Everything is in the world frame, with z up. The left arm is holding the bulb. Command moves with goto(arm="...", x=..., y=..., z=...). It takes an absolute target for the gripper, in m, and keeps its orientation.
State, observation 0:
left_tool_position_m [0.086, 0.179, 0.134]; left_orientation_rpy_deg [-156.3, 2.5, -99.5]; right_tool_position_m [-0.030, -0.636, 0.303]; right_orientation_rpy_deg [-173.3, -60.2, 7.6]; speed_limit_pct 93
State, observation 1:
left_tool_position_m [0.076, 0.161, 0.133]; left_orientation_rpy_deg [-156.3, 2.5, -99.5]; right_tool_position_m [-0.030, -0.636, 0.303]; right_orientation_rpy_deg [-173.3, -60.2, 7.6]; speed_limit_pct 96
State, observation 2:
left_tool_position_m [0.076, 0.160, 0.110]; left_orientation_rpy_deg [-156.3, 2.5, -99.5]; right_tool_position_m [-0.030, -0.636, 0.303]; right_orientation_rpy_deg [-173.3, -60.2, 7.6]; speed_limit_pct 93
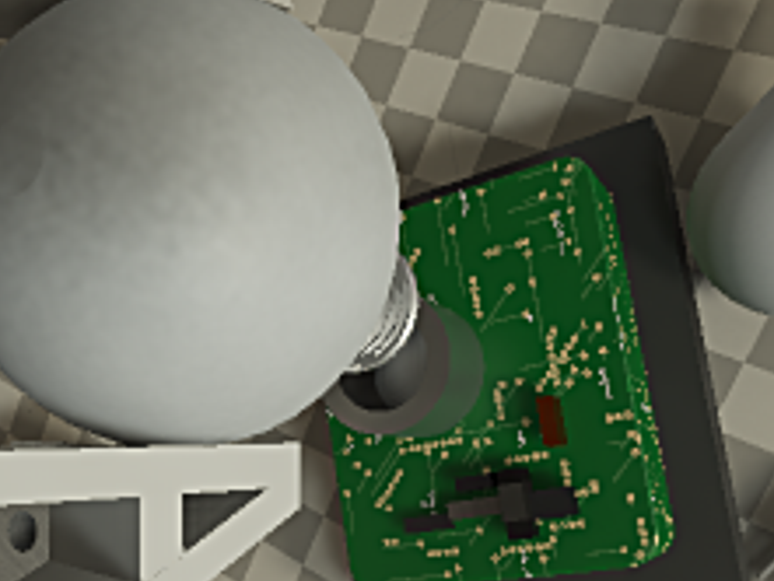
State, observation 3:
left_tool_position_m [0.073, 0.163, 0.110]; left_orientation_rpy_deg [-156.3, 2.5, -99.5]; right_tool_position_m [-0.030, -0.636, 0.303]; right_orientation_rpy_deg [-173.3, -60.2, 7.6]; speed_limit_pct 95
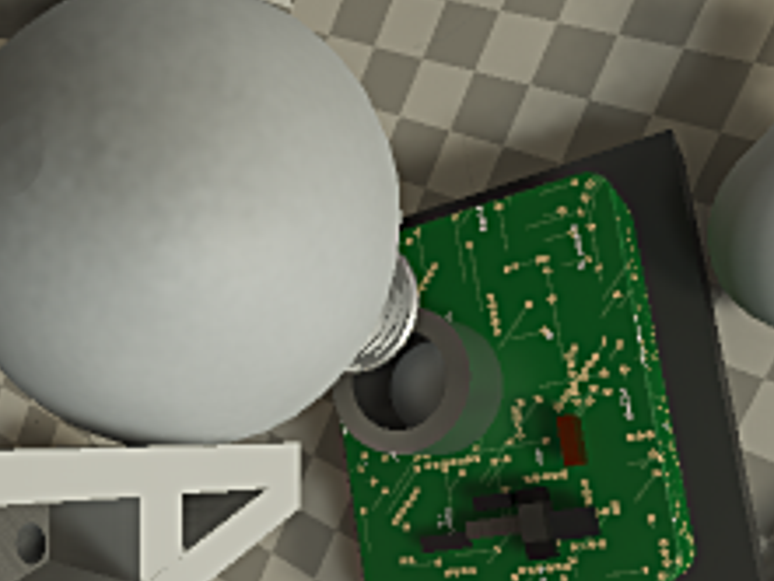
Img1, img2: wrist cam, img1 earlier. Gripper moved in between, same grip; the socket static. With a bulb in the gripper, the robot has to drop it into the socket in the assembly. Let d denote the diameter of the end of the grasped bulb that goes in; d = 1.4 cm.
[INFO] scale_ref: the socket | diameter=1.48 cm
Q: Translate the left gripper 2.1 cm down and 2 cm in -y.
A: goto(arm="left", x=0.073, y=0.143, z=0.089)
